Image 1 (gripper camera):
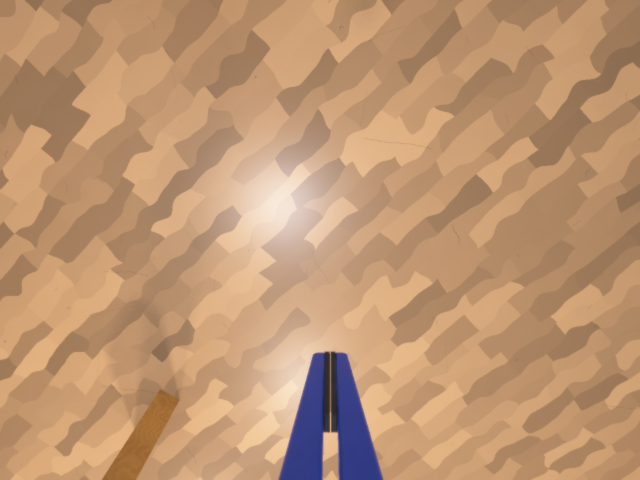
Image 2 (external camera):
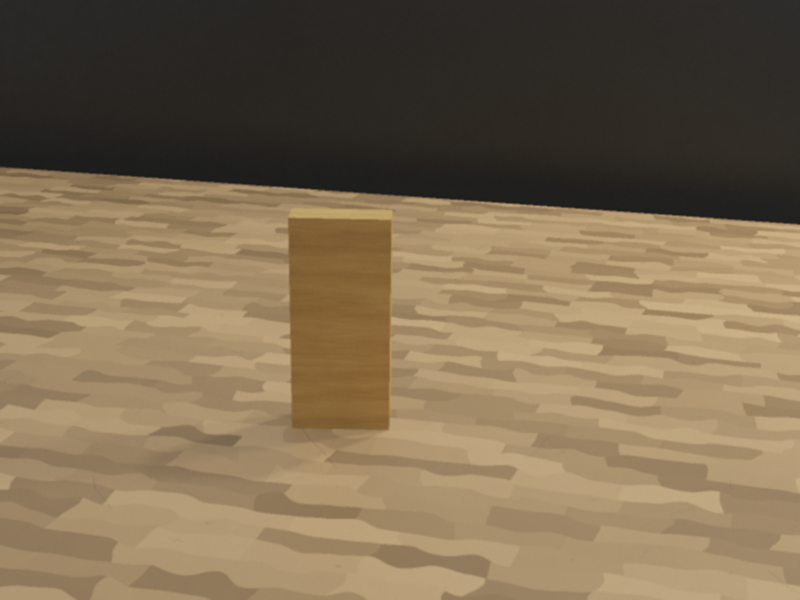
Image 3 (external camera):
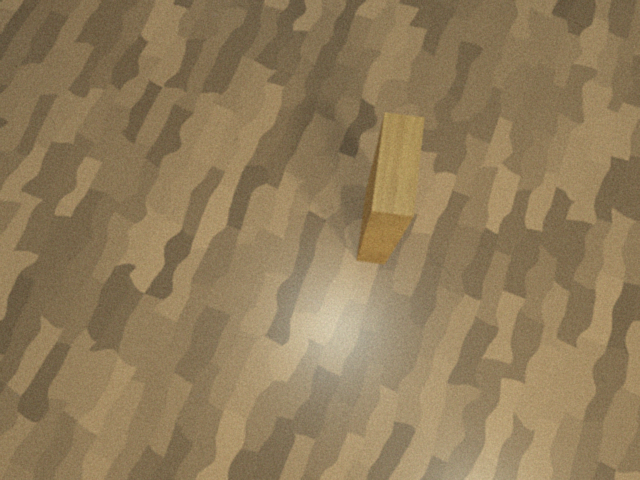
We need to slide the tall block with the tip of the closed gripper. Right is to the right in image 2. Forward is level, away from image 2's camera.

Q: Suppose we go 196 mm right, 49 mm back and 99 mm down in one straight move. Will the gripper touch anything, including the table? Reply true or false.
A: true
